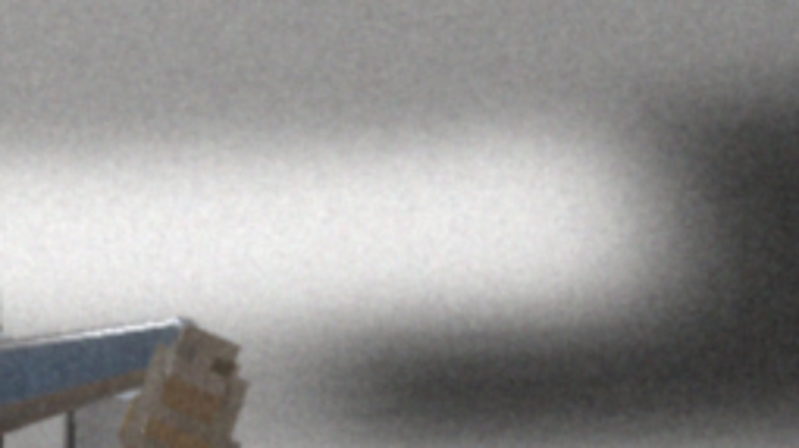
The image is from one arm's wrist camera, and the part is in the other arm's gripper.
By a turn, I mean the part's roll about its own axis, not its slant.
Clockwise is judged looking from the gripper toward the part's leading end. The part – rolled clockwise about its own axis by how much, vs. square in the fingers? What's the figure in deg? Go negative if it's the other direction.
-25
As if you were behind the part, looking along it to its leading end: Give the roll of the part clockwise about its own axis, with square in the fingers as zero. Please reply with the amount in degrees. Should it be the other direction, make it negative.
-25
